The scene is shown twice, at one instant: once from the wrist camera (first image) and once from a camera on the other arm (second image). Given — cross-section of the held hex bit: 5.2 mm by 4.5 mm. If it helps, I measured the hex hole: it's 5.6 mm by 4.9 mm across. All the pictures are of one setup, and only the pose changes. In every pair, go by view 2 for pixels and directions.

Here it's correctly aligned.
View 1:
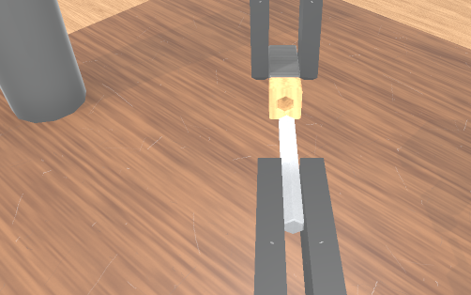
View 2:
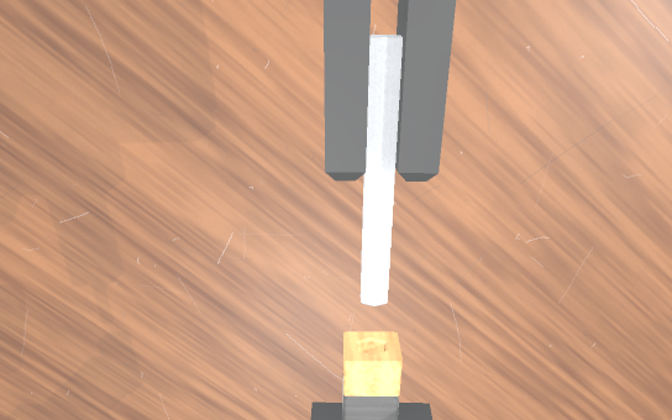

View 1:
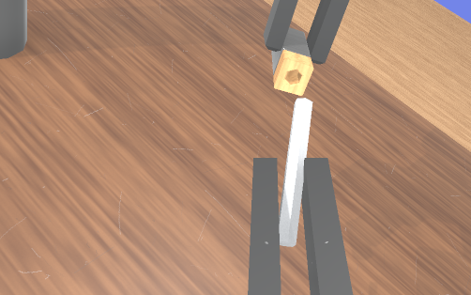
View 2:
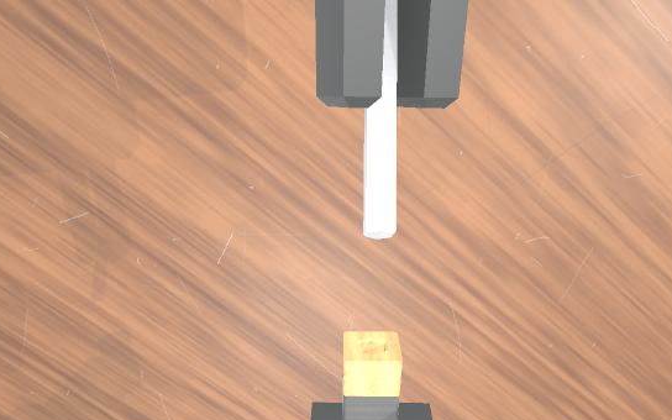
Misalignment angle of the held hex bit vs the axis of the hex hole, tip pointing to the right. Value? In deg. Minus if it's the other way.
2
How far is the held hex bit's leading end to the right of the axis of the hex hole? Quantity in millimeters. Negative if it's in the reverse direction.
0
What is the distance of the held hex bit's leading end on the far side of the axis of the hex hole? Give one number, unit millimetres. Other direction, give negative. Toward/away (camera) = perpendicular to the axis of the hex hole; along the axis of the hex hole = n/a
-4
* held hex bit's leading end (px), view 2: (379, 235)

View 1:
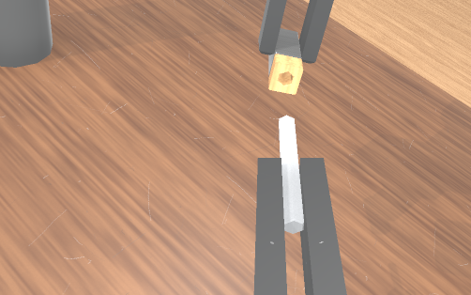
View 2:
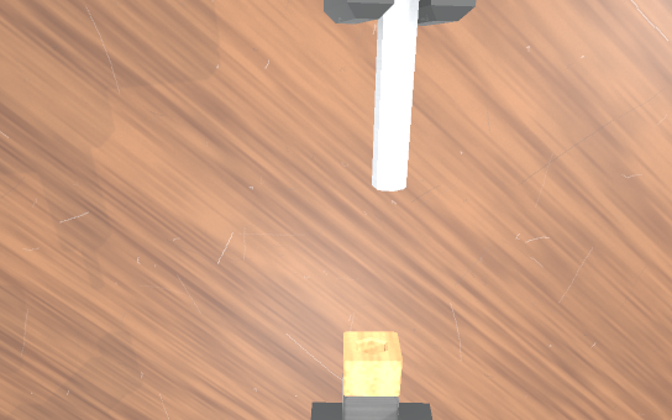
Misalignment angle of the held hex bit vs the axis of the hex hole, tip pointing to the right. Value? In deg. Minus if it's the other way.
0
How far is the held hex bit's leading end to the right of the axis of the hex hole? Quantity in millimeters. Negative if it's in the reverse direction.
2
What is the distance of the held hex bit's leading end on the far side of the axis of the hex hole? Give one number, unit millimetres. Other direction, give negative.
-2
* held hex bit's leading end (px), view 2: (388, 188)

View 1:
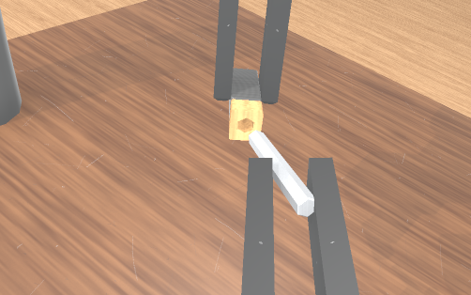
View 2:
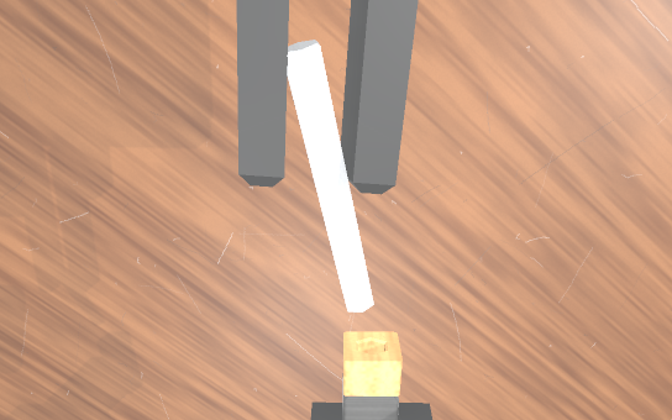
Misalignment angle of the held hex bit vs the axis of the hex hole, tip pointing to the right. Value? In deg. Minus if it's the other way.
12
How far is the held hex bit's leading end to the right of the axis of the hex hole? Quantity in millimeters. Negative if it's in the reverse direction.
-2
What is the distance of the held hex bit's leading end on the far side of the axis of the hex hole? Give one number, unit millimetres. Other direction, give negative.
-2
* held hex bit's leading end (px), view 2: (359, 305)

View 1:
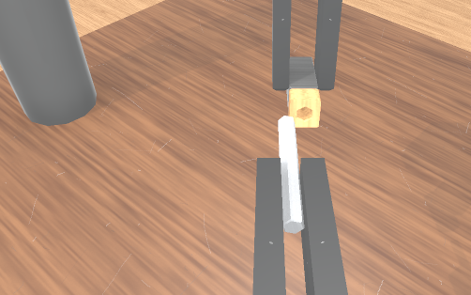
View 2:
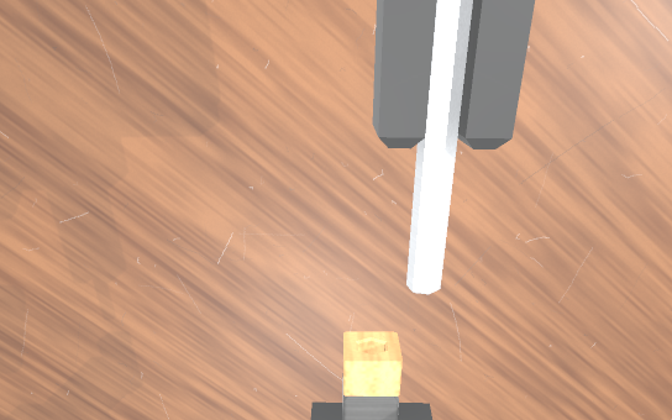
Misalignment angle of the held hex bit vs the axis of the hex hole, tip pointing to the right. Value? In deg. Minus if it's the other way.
0
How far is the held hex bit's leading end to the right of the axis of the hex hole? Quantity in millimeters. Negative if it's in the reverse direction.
8
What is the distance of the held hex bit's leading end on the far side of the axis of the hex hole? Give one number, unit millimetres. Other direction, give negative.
-7
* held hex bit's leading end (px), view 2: (422, 288)

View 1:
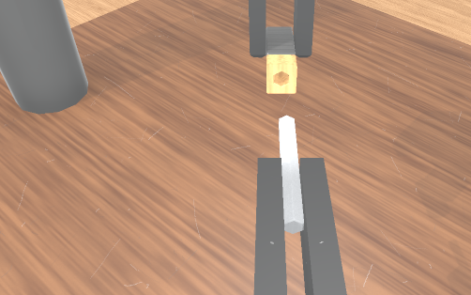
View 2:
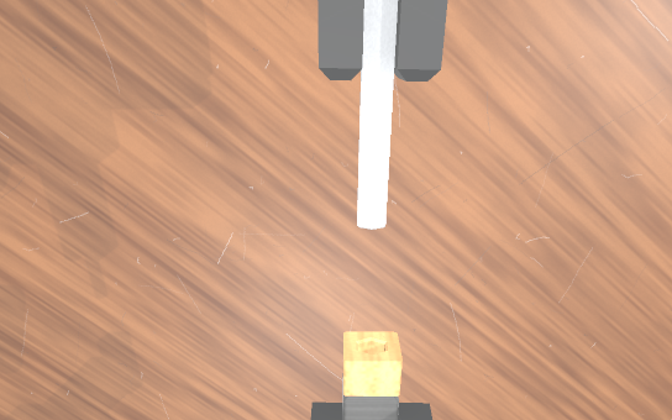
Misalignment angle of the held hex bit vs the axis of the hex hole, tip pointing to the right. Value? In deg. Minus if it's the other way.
0
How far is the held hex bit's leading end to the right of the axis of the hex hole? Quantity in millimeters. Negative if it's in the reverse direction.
-1
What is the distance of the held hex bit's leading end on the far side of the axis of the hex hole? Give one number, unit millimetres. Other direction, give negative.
2
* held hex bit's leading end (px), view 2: (371, 225)
